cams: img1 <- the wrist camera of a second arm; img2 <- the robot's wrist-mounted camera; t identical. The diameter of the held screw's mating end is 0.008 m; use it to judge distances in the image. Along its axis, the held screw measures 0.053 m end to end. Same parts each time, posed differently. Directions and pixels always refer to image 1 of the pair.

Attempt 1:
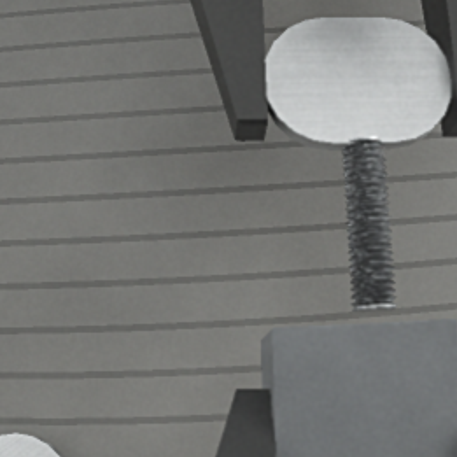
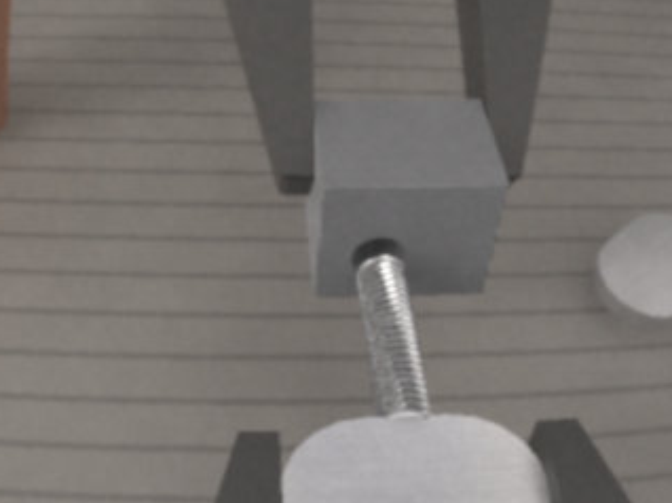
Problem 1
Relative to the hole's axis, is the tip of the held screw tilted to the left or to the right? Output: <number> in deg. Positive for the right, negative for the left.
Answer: 0

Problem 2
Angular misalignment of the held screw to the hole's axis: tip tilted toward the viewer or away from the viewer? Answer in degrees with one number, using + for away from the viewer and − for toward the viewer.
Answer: 0

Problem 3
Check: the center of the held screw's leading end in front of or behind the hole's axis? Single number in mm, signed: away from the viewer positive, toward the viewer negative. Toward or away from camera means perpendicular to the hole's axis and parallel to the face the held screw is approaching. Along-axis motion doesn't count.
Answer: 0

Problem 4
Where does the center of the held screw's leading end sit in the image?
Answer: (374, 310)

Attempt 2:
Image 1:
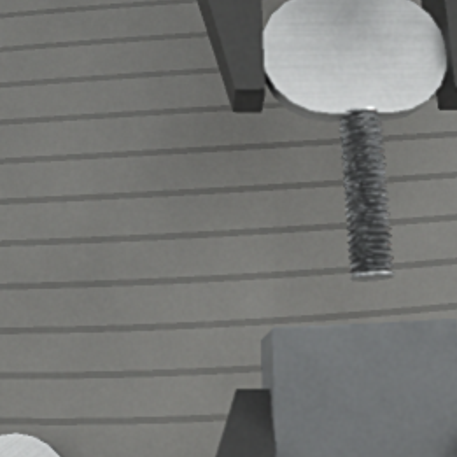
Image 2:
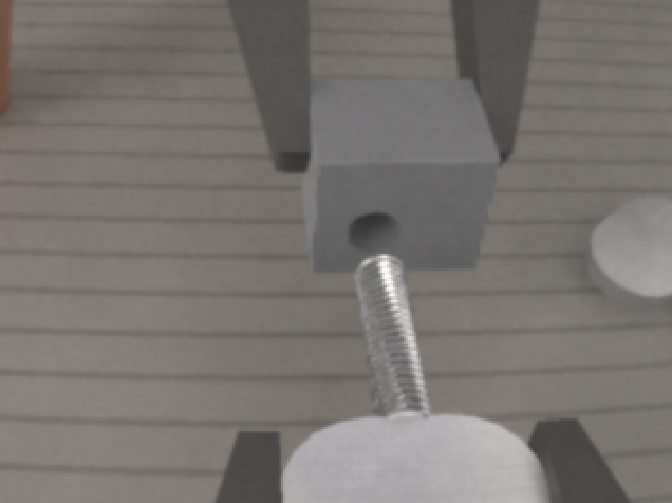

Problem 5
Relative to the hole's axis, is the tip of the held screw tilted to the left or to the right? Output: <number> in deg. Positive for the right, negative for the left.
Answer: 0

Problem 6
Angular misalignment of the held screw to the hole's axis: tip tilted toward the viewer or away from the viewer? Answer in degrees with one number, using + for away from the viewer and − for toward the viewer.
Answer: 0

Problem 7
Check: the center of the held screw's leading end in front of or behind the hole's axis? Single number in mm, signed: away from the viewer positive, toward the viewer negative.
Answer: 0

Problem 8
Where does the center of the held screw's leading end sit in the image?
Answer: (372, 278)

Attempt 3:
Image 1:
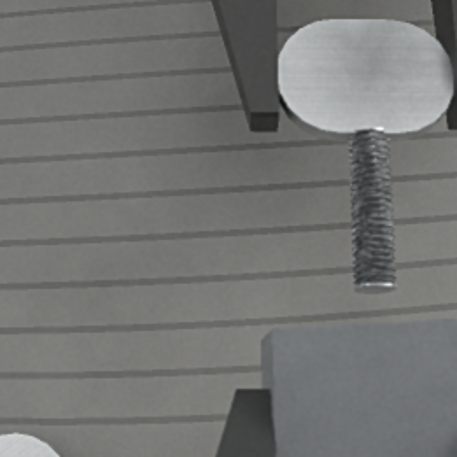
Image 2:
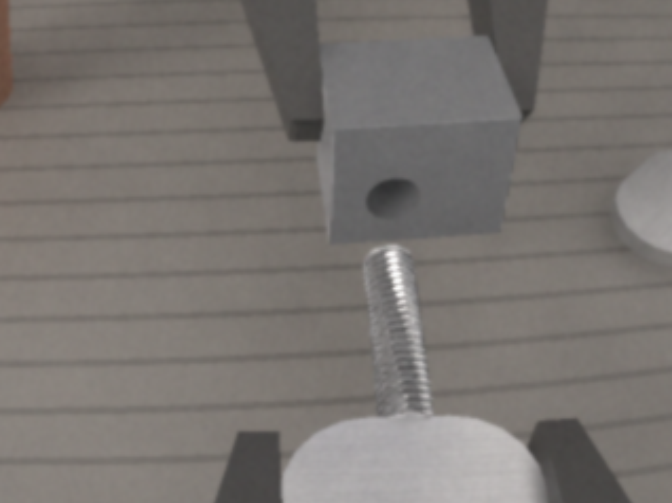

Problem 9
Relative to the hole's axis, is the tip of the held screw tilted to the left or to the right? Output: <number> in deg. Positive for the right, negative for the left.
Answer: -2

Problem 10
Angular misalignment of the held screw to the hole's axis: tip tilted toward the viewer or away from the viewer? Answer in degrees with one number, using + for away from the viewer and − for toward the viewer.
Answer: -4

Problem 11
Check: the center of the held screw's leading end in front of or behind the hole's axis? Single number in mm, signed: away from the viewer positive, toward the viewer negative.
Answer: +6

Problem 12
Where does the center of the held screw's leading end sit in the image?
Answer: (375, 290)

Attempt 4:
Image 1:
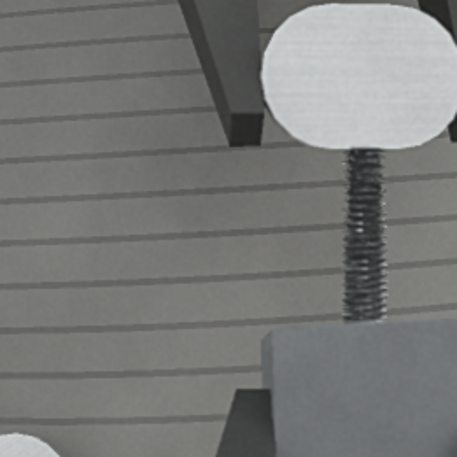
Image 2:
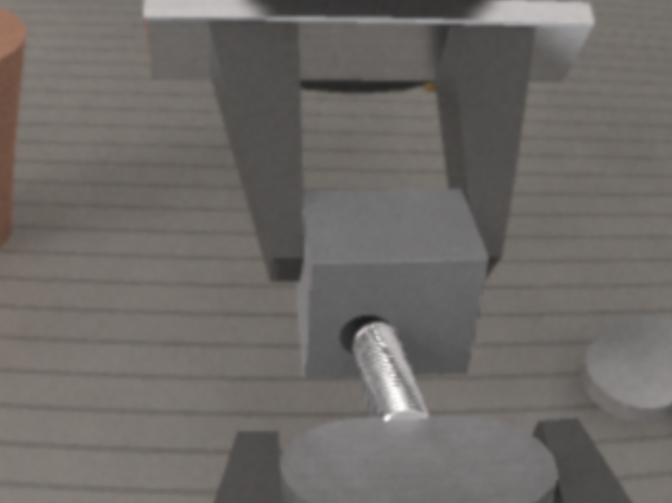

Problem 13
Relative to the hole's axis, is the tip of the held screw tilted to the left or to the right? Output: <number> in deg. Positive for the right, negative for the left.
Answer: -4

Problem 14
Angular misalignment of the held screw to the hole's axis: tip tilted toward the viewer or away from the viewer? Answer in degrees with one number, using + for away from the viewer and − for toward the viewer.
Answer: +15

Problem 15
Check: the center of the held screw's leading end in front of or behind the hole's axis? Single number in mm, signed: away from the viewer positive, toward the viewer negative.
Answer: 0

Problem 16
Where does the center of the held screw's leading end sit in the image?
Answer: (364, 321)
